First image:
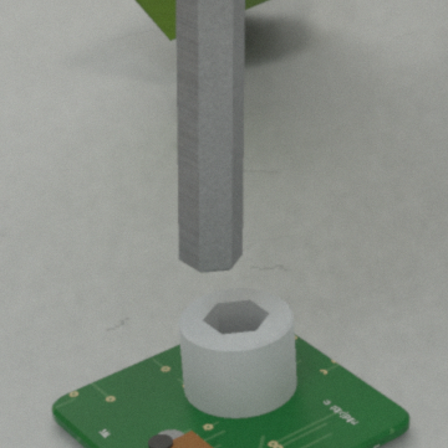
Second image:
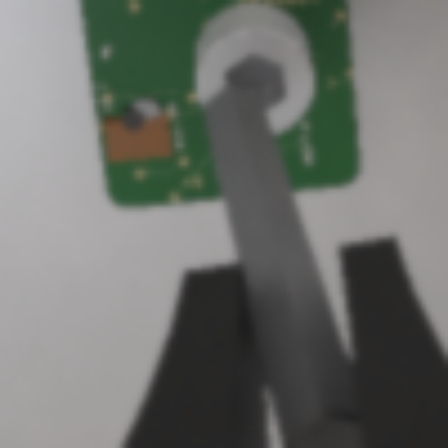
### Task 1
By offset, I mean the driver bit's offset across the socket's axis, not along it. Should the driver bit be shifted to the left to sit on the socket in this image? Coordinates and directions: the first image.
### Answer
No
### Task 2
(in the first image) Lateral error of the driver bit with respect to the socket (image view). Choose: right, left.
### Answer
Left
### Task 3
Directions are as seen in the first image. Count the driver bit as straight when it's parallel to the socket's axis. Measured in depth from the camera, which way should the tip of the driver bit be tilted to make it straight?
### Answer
Away from the camera
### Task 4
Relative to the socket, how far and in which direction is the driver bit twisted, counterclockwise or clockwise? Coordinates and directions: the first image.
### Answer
It's twisted 5° counterclockwise.
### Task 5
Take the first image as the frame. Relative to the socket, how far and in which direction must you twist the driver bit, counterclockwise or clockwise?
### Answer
Twist it 5° clockwise.
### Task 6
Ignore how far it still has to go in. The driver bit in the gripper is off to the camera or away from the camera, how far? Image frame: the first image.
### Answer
To the camera, 1.5 mm.
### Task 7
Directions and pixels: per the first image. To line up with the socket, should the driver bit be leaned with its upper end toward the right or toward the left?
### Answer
Its upper end should be leaned toward the left.
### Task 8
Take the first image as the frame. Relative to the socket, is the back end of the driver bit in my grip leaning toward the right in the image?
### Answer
Yes
